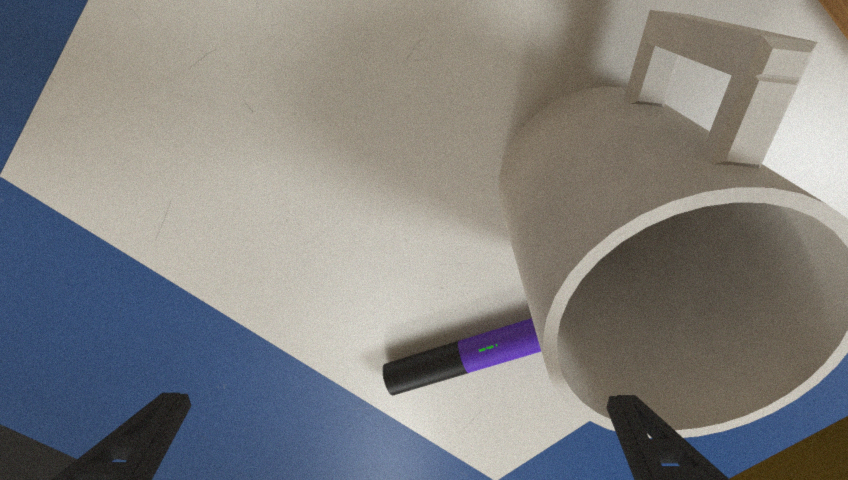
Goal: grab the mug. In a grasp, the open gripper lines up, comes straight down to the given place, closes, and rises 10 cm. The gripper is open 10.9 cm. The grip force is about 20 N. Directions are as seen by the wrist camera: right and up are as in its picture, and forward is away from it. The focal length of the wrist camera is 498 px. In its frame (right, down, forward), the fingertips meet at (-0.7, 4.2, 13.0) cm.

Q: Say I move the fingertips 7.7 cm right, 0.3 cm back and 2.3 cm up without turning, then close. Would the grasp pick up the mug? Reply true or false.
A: true
